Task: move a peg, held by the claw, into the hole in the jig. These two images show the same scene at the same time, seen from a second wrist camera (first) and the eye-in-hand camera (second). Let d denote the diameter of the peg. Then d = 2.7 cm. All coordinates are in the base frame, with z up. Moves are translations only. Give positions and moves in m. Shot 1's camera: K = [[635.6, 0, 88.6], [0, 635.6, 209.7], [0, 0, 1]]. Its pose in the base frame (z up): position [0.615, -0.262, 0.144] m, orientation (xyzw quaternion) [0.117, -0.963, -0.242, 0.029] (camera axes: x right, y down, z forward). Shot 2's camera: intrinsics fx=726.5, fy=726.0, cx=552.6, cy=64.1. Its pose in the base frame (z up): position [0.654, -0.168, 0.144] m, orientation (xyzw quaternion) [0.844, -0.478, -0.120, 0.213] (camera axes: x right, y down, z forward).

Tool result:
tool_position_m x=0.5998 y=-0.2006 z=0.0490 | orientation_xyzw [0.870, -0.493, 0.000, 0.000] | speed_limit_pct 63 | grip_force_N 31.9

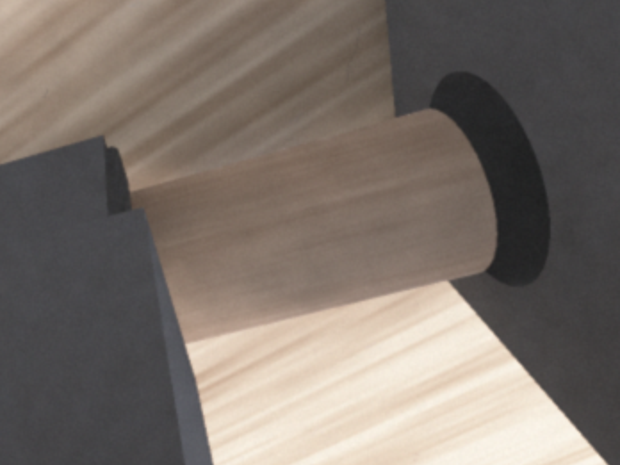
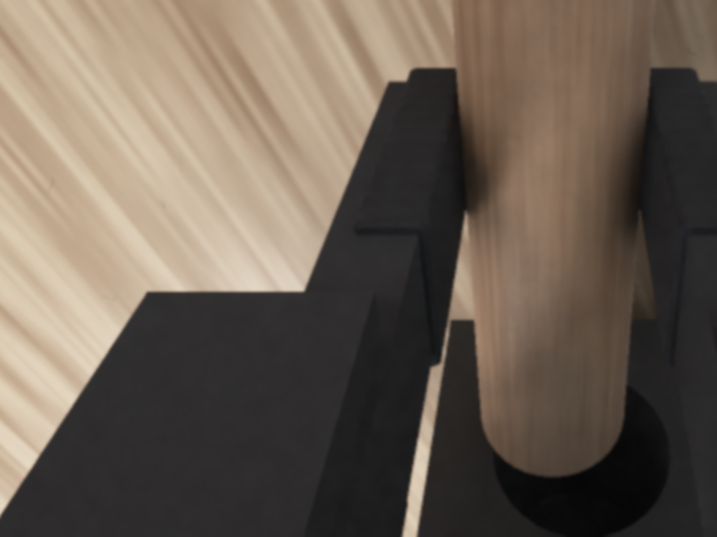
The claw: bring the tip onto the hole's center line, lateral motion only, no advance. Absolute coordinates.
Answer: x=0.6025 y=-0.2051 z=0.0560
